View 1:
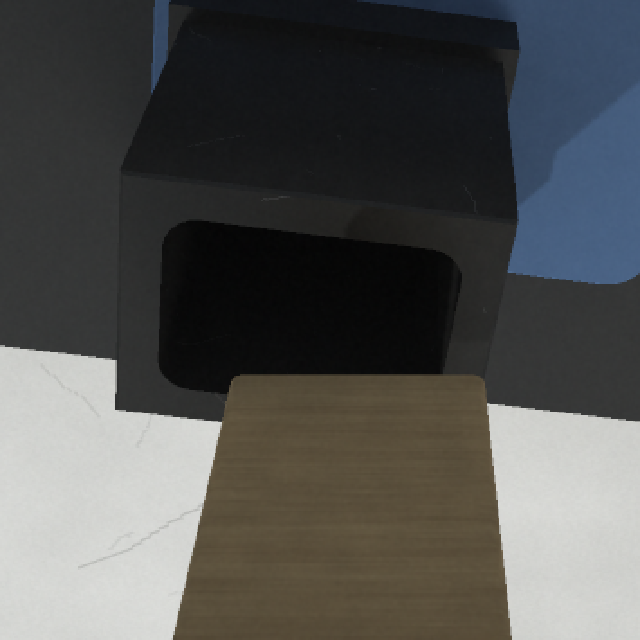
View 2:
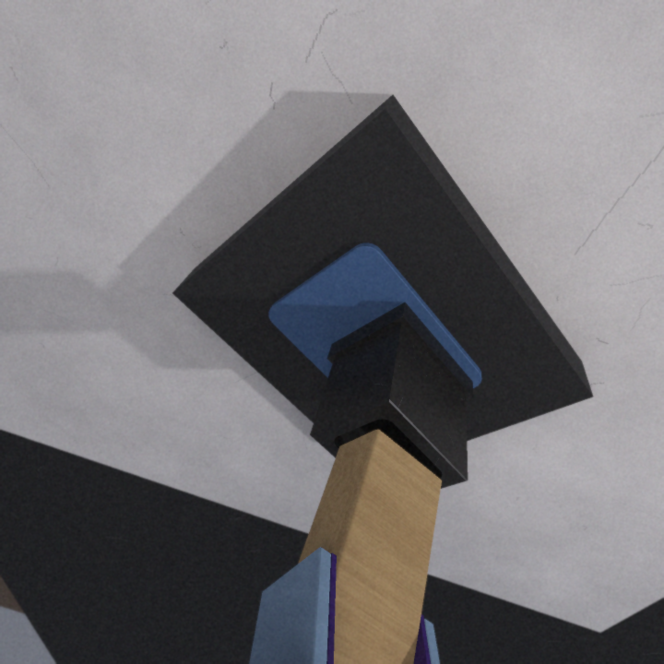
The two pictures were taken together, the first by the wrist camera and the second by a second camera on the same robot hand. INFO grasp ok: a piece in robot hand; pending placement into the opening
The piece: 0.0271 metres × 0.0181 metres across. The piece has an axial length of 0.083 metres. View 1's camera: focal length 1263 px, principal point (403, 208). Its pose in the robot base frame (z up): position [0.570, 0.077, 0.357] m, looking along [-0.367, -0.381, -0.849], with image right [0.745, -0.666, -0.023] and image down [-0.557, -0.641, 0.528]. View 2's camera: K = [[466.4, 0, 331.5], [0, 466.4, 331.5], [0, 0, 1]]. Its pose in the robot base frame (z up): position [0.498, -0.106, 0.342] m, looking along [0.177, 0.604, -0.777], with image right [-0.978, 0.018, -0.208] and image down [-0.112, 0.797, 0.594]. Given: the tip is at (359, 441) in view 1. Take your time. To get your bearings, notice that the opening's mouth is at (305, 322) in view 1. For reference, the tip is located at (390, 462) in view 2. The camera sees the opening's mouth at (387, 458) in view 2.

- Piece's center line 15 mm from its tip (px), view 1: (354, 530)
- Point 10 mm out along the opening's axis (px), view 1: (297, 379)
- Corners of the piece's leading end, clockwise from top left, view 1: (238, 377), (477, 377), (474, 502), (246, 502)
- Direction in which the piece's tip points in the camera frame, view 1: [0.00, -0.42, 0.91]
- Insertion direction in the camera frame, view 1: [0.02, -0.53, 0.85]
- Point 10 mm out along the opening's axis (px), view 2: (384, 484)
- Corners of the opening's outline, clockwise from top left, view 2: (329, 439), (386, 415), (446, 477), (389, 495)
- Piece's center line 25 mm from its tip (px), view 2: (370, 541)
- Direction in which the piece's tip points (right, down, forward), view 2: [0.30, -0.64, 0.71]
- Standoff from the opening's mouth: 10 mm
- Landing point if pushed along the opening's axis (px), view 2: (393, 437)
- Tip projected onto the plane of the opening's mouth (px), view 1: (363, 384)

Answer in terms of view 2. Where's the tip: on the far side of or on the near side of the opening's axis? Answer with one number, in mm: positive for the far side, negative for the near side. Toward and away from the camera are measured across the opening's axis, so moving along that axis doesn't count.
-11

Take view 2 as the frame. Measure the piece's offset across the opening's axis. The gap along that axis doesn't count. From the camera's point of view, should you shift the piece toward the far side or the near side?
The far side

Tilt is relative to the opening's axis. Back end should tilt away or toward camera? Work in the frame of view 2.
toward

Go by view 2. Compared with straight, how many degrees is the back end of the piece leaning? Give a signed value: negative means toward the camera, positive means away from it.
+4°

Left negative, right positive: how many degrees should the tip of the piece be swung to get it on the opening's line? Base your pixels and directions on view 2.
-5°

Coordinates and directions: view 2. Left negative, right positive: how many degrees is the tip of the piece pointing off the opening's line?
5°

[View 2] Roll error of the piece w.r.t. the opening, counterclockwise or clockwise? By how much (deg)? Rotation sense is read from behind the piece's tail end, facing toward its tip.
8° counterclockwise
